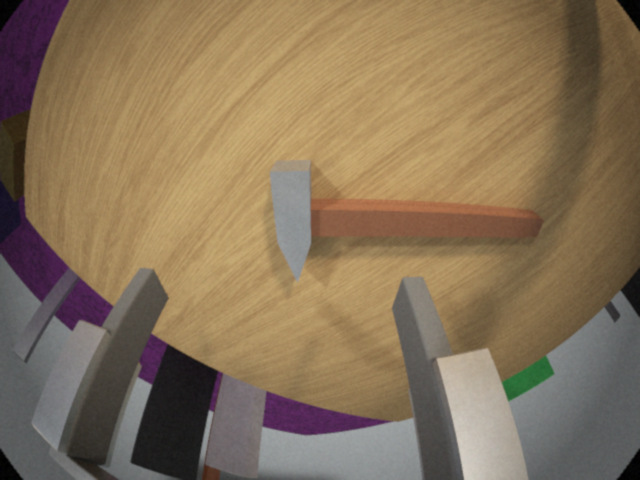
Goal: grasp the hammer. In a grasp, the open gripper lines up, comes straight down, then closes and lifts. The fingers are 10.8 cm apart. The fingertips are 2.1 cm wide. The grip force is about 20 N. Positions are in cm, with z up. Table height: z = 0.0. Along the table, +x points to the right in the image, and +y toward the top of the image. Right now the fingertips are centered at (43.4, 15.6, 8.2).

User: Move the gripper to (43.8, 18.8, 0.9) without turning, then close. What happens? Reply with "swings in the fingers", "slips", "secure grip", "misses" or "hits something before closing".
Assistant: secure grip

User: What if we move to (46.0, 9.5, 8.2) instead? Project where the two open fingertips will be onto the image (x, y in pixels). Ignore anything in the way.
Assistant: (241, 352) and (411, 352)

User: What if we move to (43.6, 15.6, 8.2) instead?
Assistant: (166, 282) and (400, 290)
